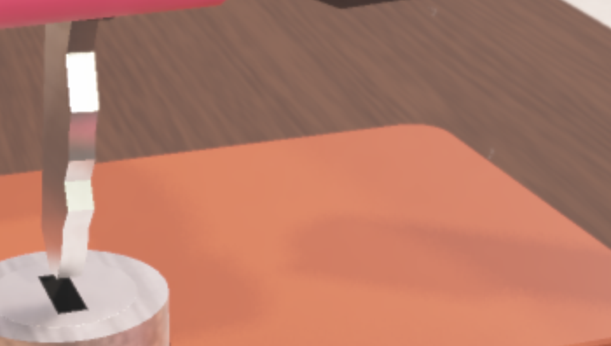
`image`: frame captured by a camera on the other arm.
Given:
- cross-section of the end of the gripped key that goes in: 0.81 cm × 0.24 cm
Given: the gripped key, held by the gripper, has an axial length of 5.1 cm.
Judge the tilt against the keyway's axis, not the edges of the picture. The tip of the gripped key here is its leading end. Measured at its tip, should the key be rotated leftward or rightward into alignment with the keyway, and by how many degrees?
Rightward, 4.6°
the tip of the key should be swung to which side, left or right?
right
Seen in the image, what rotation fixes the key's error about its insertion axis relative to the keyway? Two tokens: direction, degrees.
clockwise 4.2
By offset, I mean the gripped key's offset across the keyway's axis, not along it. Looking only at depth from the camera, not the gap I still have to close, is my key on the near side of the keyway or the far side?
It's on the near side.
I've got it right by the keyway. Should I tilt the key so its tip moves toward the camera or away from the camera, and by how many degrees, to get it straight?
Tip away from the camera, 2.1°
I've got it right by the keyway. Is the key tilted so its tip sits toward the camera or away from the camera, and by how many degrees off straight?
Tip toward the camera, 2.1°
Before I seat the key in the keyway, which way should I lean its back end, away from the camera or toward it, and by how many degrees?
Toward the camera, by 2.1 degrees.
